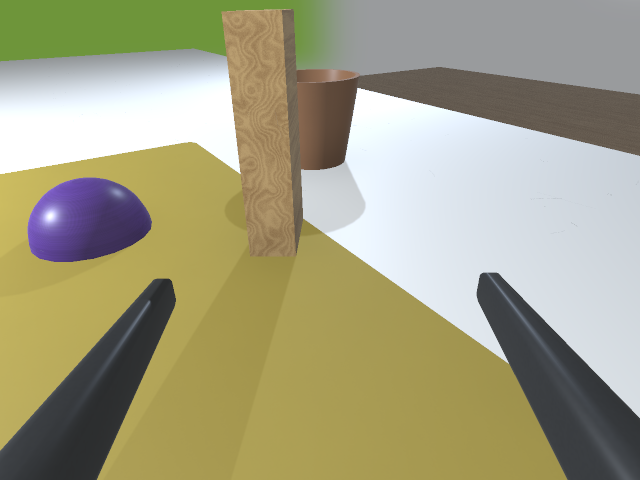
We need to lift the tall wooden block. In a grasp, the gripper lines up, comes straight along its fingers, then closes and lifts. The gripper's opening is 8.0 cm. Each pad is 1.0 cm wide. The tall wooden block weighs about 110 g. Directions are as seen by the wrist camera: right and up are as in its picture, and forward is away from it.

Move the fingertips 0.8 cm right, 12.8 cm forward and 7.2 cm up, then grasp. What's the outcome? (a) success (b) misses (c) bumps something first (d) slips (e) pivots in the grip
c

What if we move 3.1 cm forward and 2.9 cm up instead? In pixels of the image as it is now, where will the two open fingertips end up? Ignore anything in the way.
[205, 193] and [443, 188]

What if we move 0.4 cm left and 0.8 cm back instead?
[146, 294] and [471, 288]

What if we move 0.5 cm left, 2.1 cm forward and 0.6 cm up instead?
[181, 264] and [437, 259]

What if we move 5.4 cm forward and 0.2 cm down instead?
[221, 280] and [426, 276]

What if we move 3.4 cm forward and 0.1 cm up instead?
[207, 277] and [441, 272]

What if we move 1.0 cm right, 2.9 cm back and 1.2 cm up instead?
[176, 247] and [583, 239]

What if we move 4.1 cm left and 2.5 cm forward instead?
[71, 281] and [320, 277]

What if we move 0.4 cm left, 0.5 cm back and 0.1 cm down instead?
[152, 297] and [469, 292]
